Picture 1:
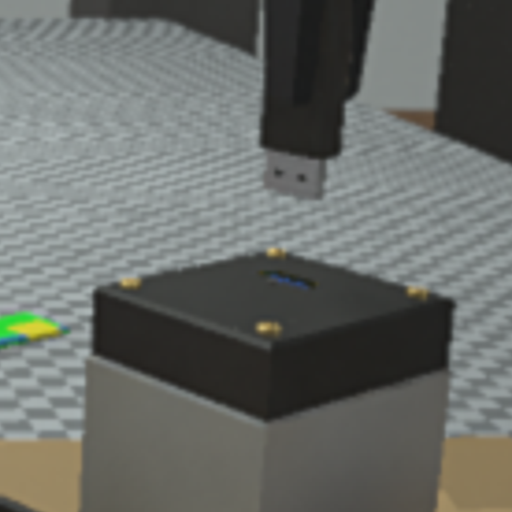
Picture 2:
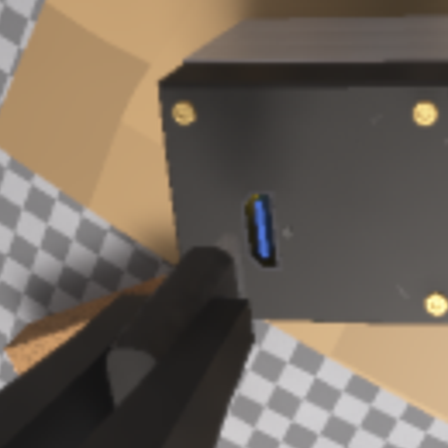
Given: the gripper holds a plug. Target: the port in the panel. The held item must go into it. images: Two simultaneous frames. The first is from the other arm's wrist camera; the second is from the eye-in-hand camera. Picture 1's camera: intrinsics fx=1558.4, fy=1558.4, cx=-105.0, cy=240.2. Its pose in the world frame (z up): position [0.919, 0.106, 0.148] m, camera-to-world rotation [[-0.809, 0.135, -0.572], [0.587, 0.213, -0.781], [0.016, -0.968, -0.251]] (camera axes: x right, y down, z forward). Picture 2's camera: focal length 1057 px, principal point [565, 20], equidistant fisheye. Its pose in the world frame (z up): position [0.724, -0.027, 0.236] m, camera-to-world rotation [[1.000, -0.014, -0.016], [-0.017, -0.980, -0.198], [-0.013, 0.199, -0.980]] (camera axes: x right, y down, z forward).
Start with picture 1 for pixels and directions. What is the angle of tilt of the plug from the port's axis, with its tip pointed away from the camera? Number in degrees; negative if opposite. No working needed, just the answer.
-0.3
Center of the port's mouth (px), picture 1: [289, 278]
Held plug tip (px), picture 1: [295, 194]
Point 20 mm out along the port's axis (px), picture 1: [296, 186]
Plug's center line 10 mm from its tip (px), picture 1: [299, 147]
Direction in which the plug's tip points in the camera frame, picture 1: [-0.01, 0.97, 0.25]
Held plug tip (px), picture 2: [231, 271]
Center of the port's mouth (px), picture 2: [260, 230]
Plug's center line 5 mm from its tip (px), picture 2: [222, 284]
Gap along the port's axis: 18.4 mm
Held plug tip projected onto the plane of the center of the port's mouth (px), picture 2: [260, 230]
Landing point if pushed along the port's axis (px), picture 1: [288, 278]

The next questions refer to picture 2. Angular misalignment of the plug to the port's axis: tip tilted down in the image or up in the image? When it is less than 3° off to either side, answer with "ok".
ok

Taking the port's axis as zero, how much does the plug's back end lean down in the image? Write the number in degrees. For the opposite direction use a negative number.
+0.4
